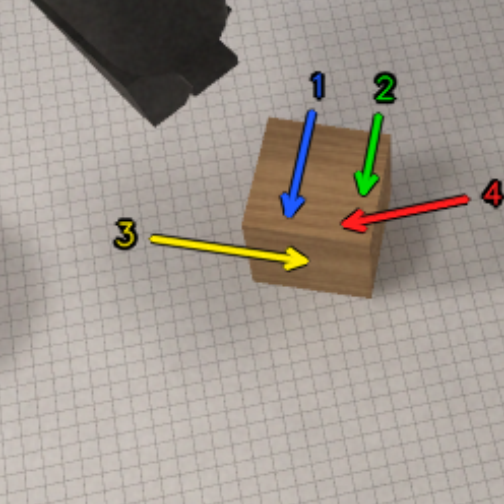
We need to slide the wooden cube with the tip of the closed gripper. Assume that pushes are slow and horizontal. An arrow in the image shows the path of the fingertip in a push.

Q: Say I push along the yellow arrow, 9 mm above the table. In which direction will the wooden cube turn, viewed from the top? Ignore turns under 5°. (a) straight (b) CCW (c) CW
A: b
